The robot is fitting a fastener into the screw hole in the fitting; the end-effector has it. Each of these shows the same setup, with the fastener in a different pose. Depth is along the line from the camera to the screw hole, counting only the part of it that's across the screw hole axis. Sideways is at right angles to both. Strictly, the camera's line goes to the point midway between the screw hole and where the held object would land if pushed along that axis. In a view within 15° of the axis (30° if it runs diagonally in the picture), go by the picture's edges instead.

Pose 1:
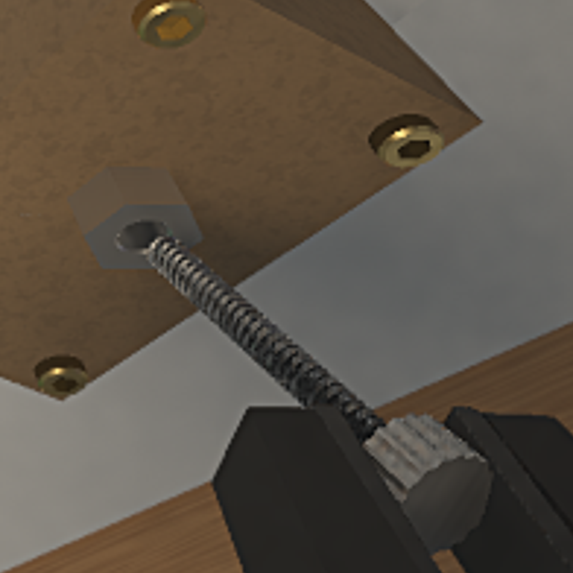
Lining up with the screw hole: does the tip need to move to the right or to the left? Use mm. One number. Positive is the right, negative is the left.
-1.1
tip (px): [161, 249]
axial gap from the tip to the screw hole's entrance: 1.0 mm

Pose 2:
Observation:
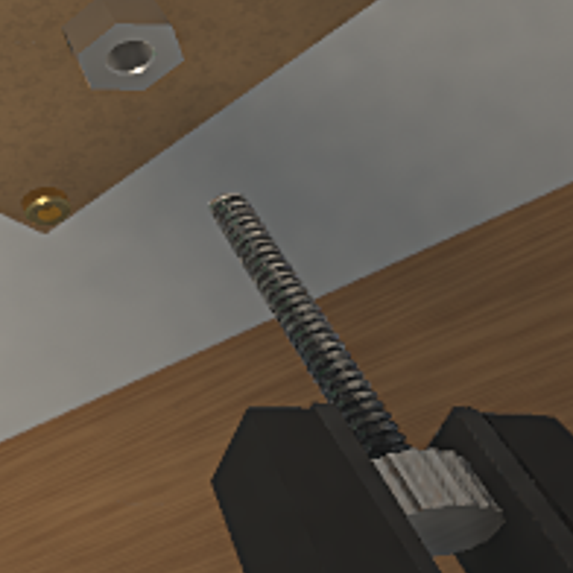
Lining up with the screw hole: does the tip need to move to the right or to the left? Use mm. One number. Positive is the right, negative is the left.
-0.9
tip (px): [226, 203]
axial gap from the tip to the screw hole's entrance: 17.0 mm

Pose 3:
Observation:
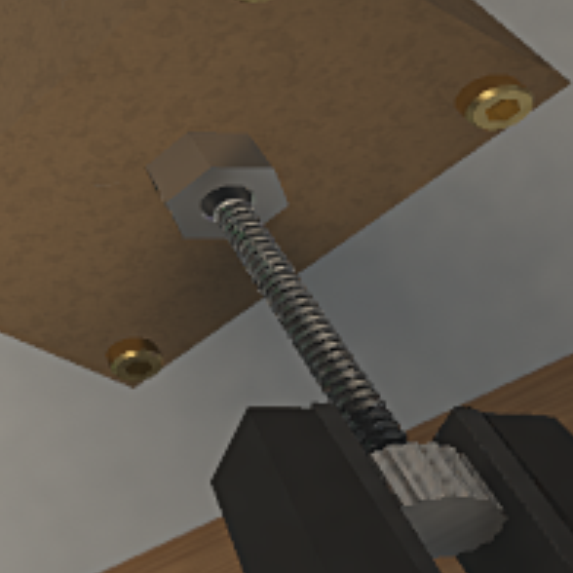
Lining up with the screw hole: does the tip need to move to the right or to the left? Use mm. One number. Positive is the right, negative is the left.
0.0
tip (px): [231, 210]
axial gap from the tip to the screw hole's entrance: 0.8 mm

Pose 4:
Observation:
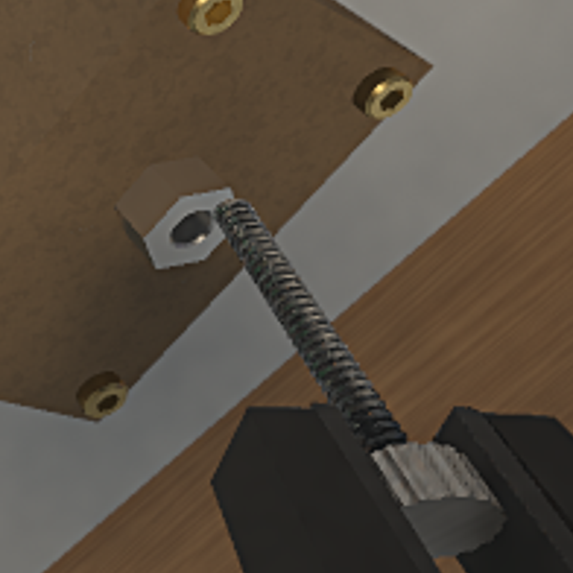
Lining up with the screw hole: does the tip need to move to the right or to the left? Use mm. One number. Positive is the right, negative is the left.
-4.4
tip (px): [231, 210]
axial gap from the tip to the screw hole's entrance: 3.2 mm

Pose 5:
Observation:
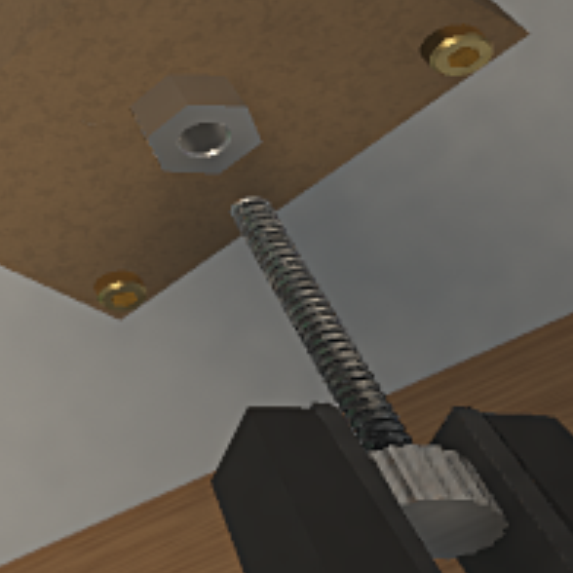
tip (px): [249, 208]
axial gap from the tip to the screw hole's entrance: 10.0 mm
